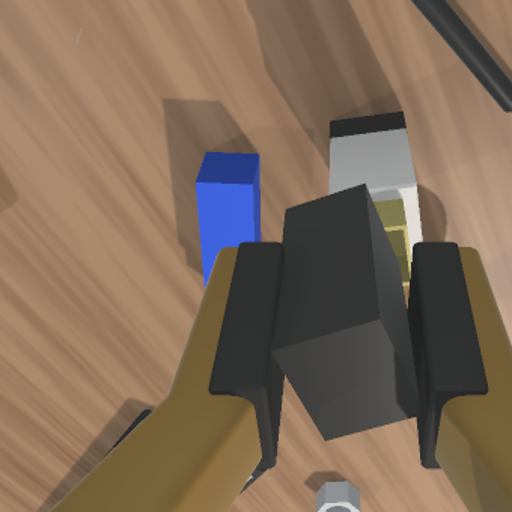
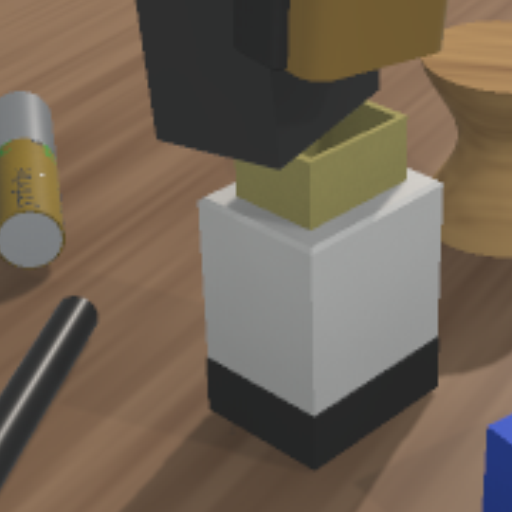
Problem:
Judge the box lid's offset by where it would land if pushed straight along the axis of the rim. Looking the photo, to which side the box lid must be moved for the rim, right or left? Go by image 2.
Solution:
Right
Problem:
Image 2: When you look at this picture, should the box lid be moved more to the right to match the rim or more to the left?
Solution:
right
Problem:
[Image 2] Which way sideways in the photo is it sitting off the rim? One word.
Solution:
left
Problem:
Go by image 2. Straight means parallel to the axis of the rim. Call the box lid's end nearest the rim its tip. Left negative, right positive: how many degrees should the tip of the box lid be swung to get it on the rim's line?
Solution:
-4°
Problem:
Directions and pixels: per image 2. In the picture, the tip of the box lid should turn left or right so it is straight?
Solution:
left
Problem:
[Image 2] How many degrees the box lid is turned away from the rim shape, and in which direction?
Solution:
12° counterclockwise
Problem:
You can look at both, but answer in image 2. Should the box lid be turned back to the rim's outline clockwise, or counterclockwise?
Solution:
clockwise
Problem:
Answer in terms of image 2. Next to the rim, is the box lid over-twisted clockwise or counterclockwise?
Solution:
counterclockwise
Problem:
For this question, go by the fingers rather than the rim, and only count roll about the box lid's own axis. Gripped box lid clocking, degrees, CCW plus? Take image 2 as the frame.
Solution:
+20°
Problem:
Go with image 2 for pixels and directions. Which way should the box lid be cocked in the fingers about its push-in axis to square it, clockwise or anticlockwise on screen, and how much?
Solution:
clockwise, 20°
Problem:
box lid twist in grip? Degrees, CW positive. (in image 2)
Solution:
-20°
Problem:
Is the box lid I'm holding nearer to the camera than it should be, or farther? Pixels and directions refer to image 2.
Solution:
It's nearer than it should be.
